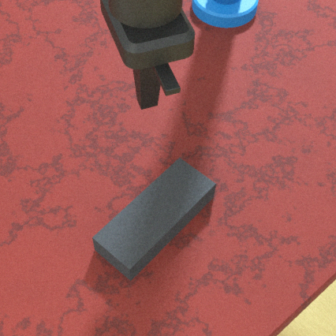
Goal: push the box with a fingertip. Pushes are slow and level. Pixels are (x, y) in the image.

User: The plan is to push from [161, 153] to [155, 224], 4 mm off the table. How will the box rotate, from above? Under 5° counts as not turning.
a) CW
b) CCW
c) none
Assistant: a
